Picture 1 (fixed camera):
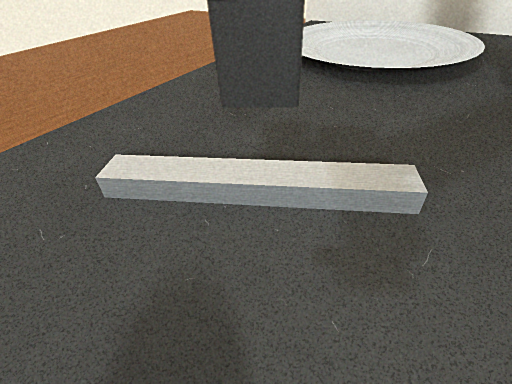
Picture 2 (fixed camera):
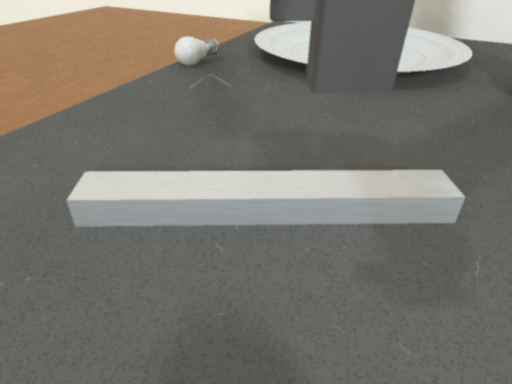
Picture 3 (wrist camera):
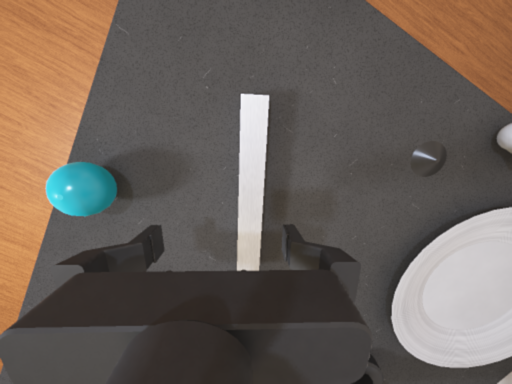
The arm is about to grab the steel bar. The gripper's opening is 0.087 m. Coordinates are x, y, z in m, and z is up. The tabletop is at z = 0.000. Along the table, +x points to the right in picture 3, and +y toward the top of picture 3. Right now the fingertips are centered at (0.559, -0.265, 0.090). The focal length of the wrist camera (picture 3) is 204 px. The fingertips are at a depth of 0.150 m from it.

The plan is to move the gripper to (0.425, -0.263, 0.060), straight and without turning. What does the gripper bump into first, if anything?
Nothing
